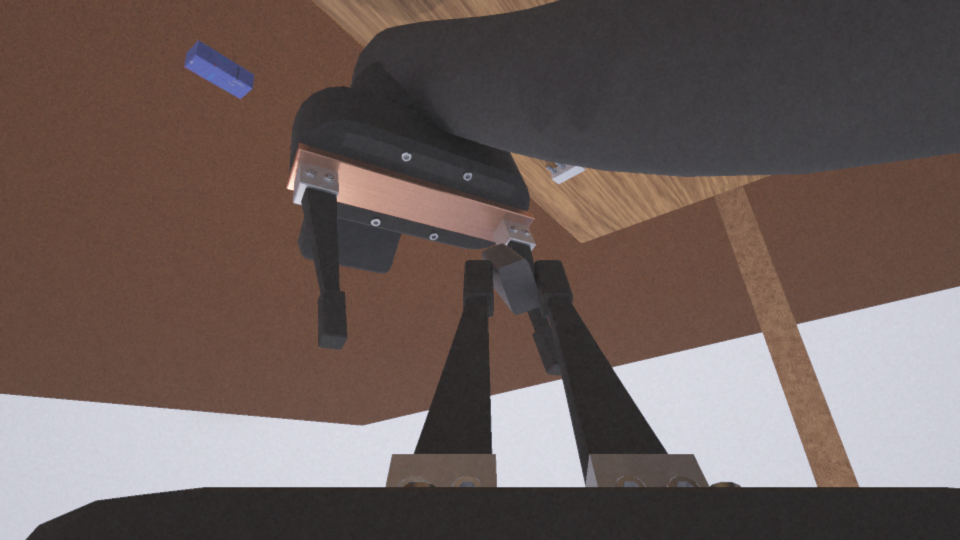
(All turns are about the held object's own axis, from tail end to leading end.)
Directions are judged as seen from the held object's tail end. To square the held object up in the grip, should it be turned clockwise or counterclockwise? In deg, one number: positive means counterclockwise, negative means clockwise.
-20
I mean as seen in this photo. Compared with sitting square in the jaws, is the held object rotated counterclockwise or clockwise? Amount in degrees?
Counterclockwise, 20 degrees
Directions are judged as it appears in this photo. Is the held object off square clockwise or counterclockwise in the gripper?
Counterclockwise
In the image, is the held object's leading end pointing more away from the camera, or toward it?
Away
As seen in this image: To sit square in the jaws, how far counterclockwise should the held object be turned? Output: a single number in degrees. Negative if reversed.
-20
